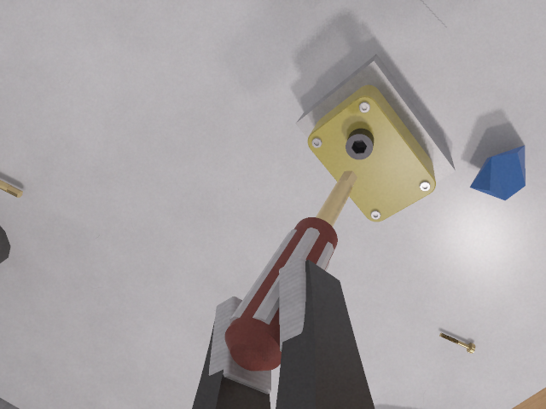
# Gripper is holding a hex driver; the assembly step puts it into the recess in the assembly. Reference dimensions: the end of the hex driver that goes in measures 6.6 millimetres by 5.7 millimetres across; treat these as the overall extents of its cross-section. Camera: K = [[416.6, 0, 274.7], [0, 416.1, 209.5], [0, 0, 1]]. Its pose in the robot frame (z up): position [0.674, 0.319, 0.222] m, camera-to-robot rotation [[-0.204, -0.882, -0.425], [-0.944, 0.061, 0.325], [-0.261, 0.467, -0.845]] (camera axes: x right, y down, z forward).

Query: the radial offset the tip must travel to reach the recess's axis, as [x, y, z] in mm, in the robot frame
[0.5, -0.8, 0.0]

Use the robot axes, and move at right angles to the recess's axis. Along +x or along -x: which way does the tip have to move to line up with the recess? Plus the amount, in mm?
0 mm

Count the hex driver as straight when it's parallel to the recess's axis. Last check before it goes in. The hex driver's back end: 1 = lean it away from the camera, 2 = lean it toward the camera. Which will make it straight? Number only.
2

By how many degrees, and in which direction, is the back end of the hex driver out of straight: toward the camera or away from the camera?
3°, away from the camera

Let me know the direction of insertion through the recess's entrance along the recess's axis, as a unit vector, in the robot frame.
[0.00, 0.00, -1.00]

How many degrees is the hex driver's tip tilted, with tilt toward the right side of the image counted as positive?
7°

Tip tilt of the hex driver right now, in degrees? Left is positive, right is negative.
-7°

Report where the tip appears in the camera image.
(349,177)

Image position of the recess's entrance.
(359,147)

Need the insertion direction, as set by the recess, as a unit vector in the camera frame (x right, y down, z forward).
[0.26, -0.47, 0.85]

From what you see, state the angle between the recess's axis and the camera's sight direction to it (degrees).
20 degrees

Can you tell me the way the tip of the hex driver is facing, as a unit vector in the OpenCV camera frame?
[0.38, -0.47, 0.80]

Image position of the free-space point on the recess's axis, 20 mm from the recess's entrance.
(354,162)

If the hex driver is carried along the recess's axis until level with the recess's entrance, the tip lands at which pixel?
(357,148)
